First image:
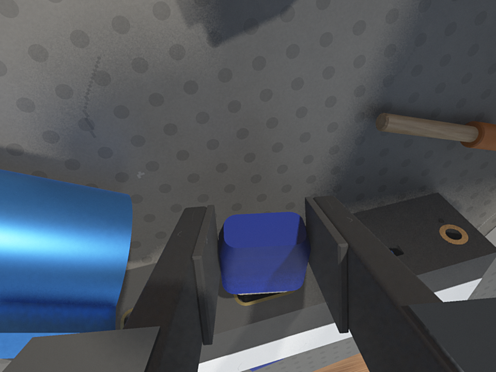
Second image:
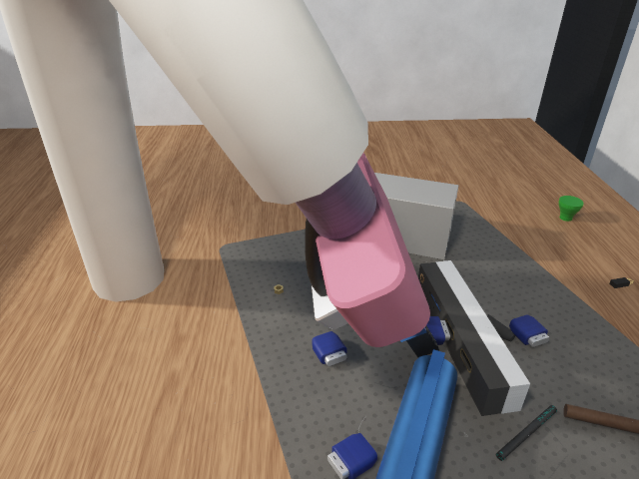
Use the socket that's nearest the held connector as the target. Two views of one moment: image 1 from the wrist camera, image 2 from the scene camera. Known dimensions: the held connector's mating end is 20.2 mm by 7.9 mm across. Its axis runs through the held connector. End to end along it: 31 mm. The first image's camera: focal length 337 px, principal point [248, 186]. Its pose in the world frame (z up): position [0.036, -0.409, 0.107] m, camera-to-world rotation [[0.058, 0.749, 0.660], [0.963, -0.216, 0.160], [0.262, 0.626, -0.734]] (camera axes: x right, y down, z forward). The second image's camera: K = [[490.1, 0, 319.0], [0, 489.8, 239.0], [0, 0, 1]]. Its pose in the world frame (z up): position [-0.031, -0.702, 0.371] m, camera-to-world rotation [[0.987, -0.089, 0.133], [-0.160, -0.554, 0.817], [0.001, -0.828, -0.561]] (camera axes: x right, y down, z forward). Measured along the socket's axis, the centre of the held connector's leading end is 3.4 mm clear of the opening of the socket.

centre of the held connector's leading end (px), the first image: [261, 283]
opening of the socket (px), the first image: [265, 286]
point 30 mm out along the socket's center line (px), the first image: [262, 230]
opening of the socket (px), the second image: [449, 329]
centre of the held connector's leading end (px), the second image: [446, 330]
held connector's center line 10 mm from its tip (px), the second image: [436, 330]
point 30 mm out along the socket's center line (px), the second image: [418, 332]
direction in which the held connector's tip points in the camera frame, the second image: [0.99, 0.00, 0.16]
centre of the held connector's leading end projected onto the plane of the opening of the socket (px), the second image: [449, 329]
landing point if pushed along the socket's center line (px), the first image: [262, 288]
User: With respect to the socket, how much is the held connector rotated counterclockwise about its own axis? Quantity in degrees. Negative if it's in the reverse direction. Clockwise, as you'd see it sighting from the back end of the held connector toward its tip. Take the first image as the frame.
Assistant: -11.8
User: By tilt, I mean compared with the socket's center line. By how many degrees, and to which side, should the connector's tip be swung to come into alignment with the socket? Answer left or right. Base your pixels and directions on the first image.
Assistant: 3.1 degrees, right
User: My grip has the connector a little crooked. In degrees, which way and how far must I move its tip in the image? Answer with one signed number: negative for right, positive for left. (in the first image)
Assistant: -3.1°
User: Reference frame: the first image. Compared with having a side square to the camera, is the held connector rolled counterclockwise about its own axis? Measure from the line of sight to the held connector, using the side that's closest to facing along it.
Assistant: yes
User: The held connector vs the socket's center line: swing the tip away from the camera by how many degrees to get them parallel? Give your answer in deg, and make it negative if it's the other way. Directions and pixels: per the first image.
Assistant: -4.5
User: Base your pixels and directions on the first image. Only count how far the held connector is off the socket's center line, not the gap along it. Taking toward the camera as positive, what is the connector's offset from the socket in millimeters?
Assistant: 0.9 mm
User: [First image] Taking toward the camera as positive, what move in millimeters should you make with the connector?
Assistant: -0.9 mm
